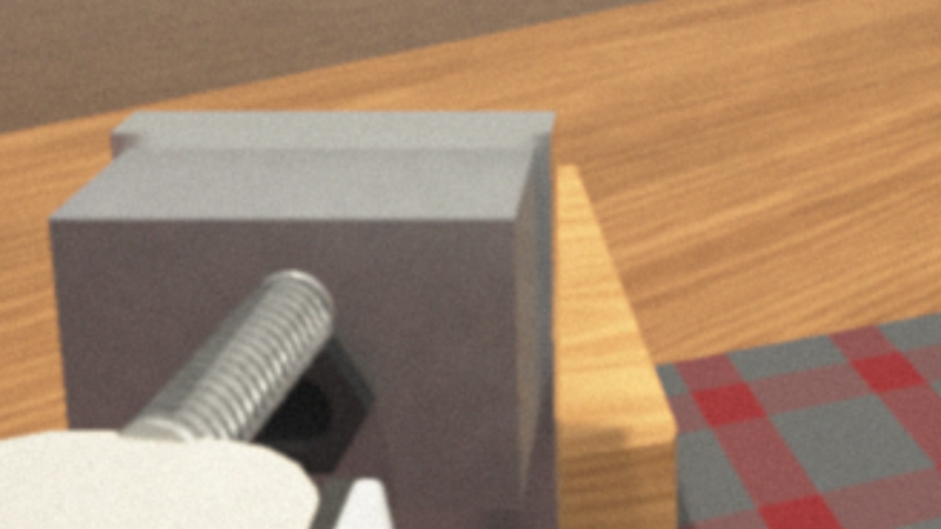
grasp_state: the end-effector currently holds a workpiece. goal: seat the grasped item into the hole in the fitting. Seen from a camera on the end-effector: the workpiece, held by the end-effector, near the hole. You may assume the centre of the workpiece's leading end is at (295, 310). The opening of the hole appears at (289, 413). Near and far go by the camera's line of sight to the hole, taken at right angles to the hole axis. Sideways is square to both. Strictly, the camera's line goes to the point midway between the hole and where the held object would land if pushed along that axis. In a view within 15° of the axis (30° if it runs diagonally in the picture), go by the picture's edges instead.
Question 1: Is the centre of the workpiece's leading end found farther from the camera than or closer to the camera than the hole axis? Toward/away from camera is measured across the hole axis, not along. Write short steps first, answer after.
Tip at (295, 310), hole at (289, 413)
Gap along the axis ≈ 13.1 mm
Pushed straight in, it lands at (328, 254)
Its miss has a component of 159.0 px closer to the camera
Scale that way ≈ 7.39 px/mm
Offset = 159.0 / 7.39 = 21.5 mm
Final answer: closer

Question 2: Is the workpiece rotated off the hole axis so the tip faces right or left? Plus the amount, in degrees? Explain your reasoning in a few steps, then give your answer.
Tip at (295, 310)
30 mm back along its center line: (148, 483)
If it were straight, that would be at (187, 492)
The difference has a component of 39.3 px left
At about 11.58 px/mm, that's 39.3 / 11.58 = 3.4 mm
Its tail end leans asin(3.4 / 30) = 7° that way, so its tip points right
Final answer: 7° right

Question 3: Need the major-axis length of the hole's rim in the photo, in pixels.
85

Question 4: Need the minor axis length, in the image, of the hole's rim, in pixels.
76

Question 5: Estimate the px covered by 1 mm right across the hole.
8.0

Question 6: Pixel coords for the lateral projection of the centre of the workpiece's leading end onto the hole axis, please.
(253, 482)
